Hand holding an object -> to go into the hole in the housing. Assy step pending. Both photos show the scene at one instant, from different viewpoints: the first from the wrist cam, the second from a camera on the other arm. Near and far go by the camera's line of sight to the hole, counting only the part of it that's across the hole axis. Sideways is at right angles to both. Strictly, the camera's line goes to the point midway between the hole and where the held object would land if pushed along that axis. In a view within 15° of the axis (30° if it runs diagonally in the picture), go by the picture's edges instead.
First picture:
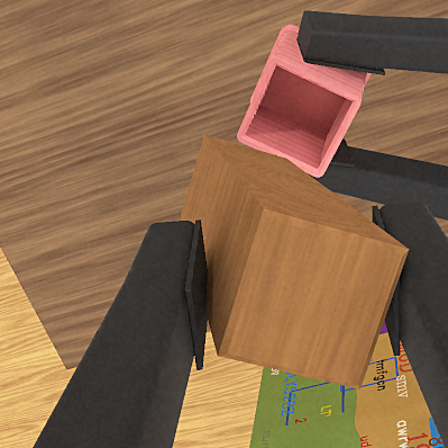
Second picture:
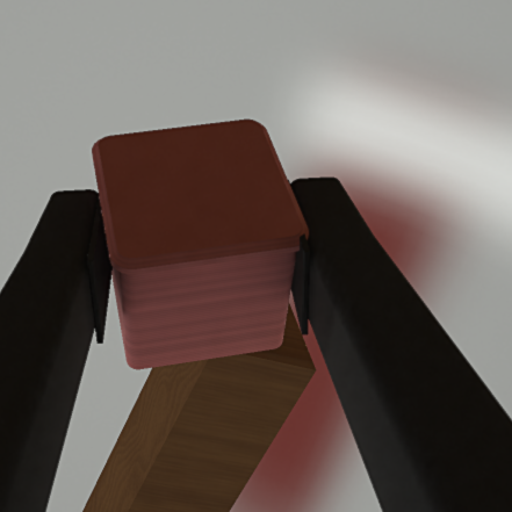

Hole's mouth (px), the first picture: (297, 120)
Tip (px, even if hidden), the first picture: (233, 186)
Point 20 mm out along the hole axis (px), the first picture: (287, 146)
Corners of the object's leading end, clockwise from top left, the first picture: (207, 138), (281, 160), (258, 233), (184, 213)
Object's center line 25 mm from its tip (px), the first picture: (244, 203)
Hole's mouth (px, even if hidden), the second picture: (191, 296)
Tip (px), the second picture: (256, 318)
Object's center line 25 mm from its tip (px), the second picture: (215, 393)
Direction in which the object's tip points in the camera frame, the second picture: [0.35, -0.82, -0.45]
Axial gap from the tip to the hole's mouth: 23.9 mm
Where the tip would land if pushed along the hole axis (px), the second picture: (263, 251)
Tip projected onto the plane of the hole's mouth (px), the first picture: (248, 153)
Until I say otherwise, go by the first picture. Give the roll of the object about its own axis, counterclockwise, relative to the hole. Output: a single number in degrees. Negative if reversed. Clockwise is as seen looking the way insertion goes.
5
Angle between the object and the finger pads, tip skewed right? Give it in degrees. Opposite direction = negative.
-10
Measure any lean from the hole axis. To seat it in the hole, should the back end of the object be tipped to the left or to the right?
left
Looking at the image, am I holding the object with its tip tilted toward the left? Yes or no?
Yes
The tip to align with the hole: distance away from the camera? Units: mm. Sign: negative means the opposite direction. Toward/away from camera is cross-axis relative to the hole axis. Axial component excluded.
-17.4
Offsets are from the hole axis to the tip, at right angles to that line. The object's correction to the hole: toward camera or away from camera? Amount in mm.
Toward camera, 17.4 mm.
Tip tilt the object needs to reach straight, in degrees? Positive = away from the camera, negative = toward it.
-24°
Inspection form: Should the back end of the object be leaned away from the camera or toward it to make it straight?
The back end should be leaned 24° away from the camera.
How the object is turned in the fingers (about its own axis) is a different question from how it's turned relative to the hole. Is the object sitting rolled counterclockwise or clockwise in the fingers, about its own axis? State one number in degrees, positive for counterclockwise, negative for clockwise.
-22
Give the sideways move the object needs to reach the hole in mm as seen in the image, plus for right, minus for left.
+10.2 mm
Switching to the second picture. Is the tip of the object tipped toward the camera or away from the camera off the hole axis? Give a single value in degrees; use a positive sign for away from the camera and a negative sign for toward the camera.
18
